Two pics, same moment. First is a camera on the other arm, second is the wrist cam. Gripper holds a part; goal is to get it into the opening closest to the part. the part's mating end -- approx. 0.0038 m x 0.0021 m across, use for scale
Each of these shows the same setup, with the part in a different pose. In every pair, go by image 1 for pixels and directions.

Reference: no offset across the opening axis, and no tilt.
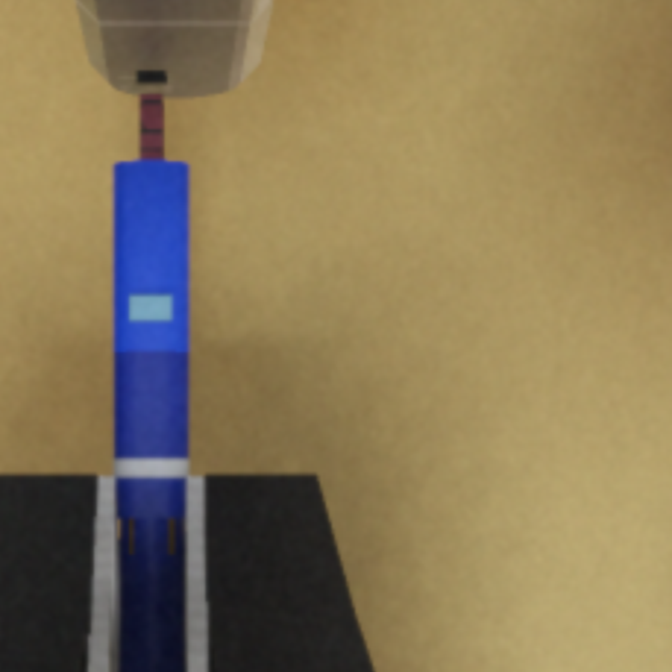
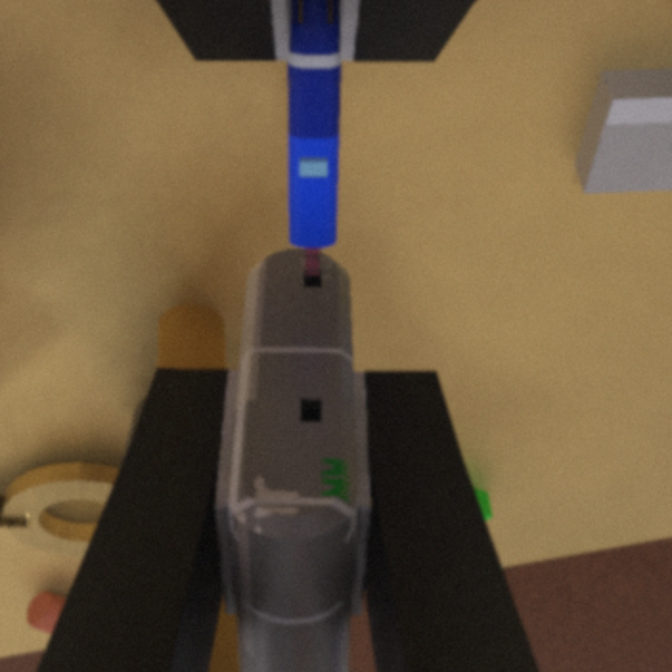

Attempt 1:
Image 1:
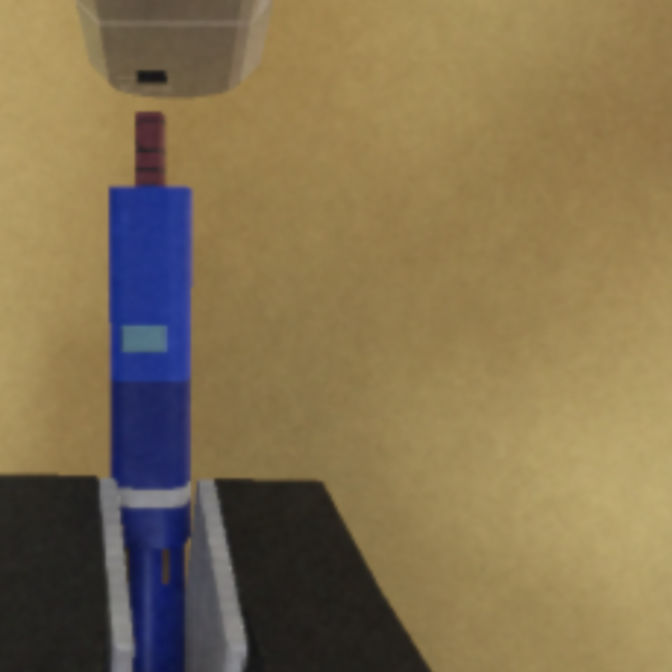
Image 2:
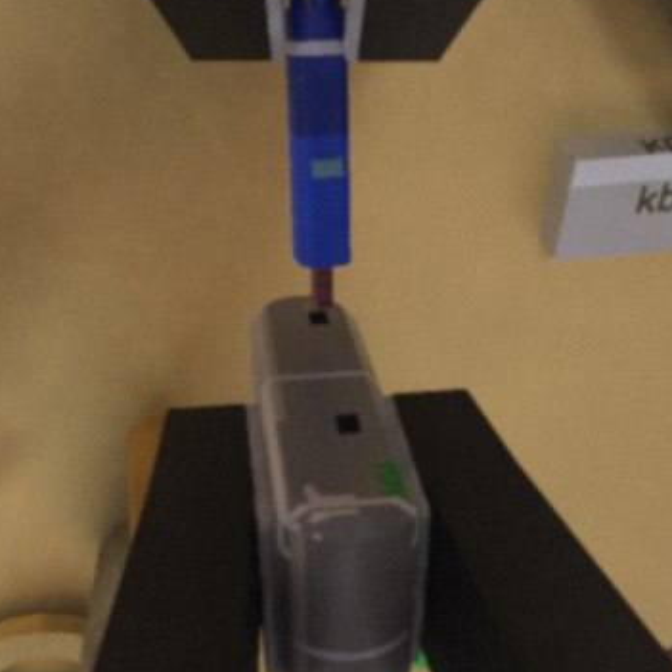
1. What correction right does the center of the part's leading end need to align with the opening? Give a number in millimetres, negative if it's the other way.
0
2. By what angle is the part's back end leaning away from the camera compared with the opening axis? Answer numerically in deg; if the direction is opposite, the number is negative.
7
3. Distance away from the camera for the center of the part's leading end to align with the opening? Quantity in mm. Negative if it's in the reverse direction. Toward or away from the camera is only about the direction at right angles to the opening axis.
5
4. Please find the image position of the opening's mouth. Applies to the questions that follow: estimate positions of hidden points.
[151, 77]
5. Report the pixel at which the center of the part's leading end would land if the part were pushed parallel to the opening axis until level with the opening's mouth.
[150, 62]
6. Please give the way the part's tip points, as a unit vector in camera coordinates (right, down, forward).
[0.00, -0.98, -0.19]
